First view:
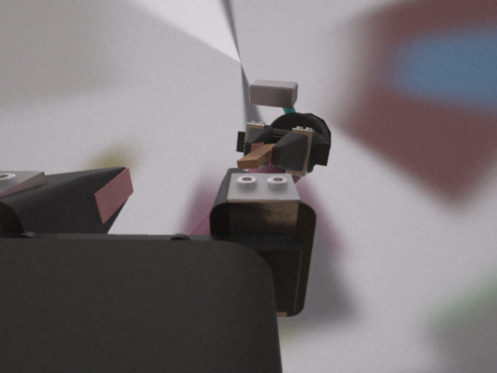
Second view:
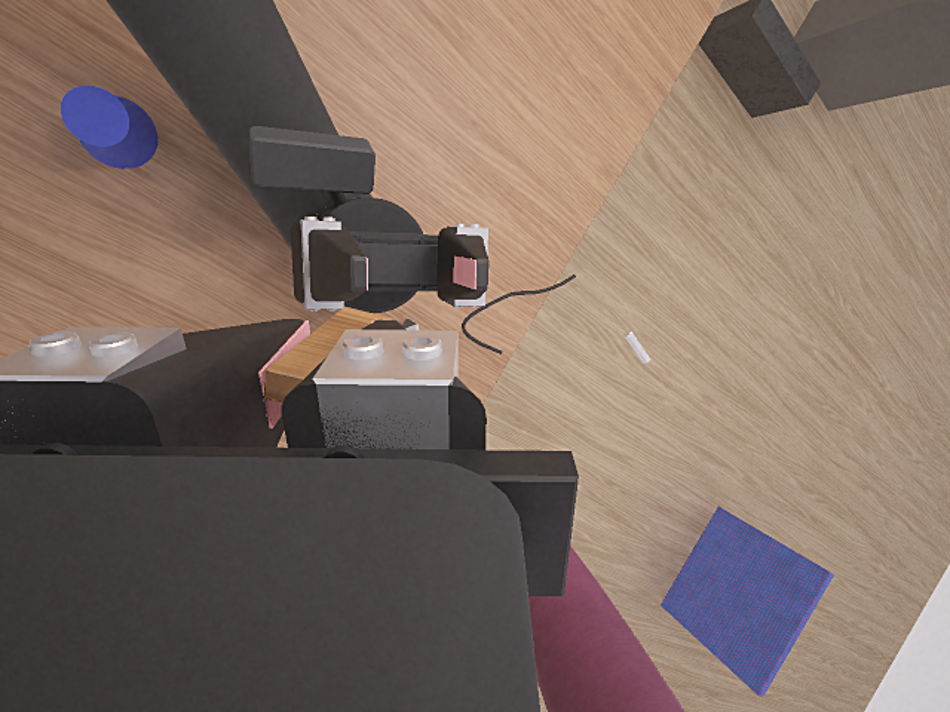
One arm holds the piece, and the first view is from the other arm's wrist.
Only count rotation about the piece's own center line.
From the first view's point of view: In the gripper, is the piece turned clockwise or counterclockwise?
Counterclockwise
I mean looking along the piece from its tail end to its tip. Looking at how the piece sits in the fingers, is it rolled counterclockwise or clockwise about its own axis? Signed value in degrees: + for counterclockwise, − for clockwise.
-14
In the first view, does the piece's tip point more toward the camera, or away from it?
Toward
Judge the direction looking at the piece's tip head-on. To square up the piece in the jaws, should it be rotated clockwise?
Yes
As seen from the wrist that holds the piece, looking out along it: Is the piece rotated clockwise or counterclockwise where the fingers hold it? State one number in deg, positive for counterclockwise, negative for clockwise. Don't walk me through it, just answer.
-14
